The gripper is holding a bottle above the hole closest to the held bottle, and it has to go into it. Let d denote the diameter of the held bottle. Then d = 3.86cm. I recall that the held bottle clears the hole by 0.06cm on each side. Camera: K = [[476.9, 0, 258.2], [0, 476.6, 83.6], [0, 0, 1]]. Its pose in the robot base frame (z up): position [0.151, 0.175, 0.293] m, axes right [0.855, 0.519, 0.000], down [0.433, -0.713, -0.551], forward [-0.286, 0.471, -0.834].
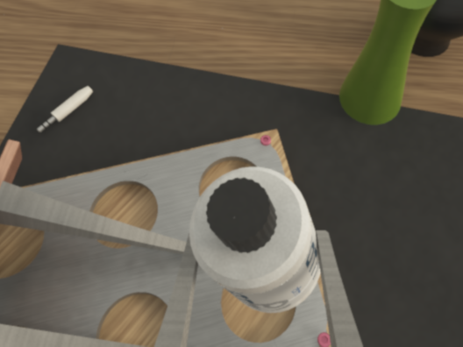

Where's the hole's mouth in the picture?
(258, 300)

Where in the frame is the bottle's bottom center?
(273, 260)

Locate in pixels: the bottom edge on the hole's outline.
(258, 342)

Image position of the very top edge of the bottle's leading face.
(272, 216)

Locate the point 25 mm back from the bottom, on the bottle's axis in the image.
(260, 242)

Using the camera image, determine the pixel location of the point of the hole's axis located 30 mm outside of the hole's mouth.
(258, 289)

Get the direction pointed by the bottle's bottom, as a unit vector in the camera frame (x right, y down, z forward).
[0.20, 0.55, 0.81]

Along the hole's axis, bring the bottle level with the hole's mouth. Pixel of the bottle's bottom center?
(269, 295)

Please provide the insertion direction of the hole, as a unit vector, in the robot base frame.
[0.00, 0.00, -1.00]

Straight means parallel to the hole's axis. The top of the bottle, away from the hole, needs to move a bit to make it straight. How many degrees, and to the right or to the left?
11° to the right

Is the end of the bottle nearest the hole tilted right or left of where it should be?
right

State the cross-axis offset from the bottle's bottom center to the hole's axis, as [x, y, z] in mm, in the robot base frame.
[-3.7, -4.9, 0.0]

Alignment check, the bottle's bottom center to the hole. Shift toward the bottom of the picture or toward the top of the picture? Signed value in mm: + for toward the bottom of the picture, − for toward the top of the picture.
+2

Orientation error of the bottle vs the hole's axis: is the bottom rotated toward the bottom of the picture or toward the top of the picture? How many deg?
1° down

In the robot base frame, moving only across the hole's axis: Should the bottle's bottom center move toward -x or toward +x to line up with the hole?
-x
